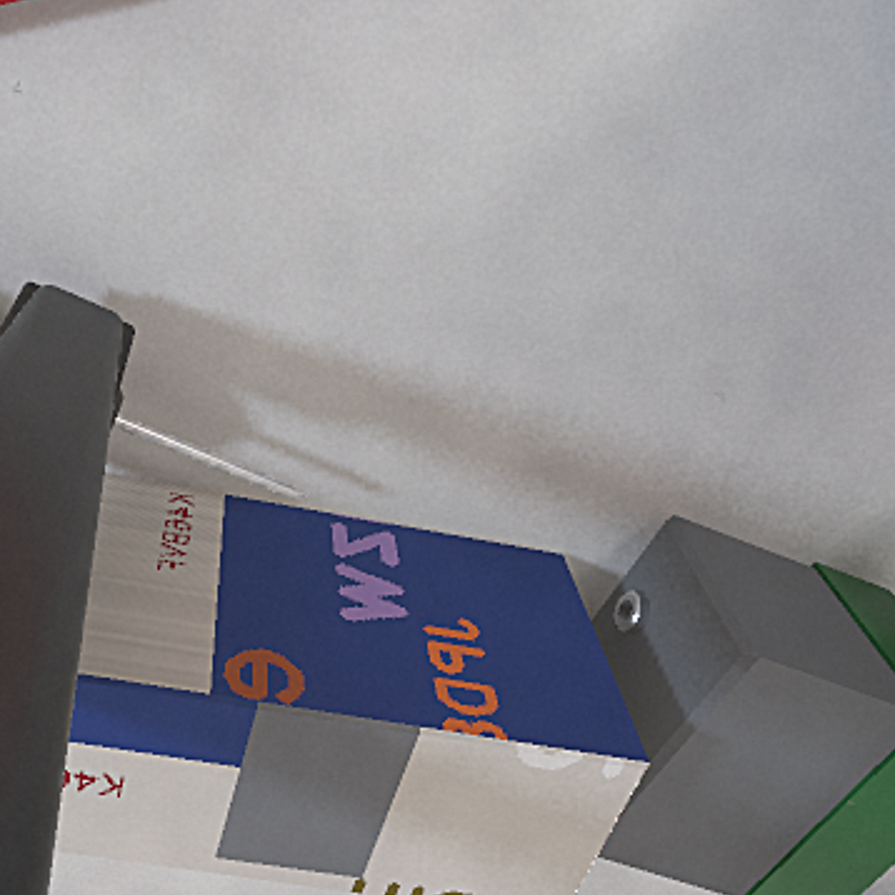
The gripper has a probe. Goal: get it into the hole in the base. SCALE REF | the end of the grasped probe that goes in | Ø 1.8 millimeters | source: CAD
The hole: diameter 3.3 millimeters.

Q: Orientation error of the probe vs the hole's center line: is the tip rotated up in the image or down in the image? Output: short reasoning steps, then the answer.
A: Tip at [306, 498]
20 mm back along its center line: [171, 442]
If it were straight, that would be at [168, 449]
The difference has a component of 7.3 px up in the image
At about 7.58 px/mm, that's 7.3 / 7.58 = 1.0 mm
Its rear end leans asin(1.0 / 20) = 3° that way, so its tip points down in the image
Answer: Down
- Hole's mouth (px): [625, 610]
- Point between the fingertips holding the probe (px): [50, 378]
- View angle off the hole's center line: 57°
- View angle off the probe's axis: 74°
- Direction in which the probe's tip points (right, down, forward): [0.90, 0.39, 0.22]
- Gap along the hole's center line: 51.0 mm
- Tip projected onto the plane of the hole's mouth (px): [625, 611]
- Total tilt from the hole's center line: 3°
